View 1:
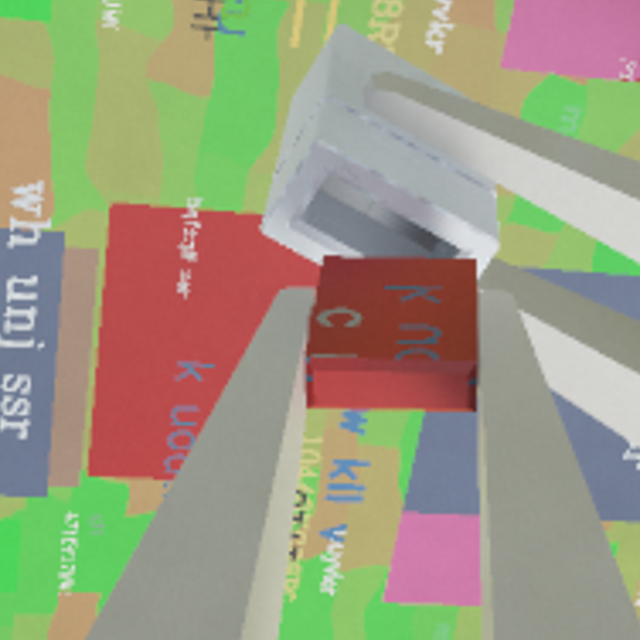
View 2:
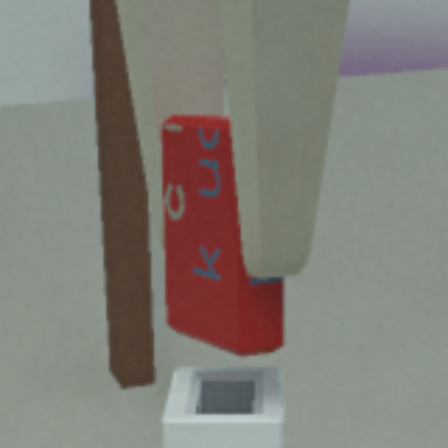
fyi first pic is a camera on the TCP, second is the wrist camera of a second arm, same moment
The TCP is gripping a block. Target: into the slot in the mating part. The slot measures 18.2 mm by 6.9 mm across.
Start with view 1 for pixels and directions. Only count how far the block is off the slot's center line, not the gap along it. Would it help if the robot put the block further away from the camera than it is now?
No

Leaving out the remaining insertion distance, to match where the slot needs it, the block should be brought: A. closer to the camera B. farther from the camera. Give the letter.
A

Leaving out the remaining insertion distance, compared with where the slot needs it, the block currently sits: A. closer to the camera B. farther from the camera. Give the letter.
B

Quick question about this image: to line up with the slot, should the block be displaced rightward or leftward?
It should be displaced leftward.

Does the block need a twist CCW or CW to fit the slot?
It needs a 31° twist CW.

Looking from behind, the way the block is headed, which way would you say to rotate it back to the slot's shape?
Clockwise.
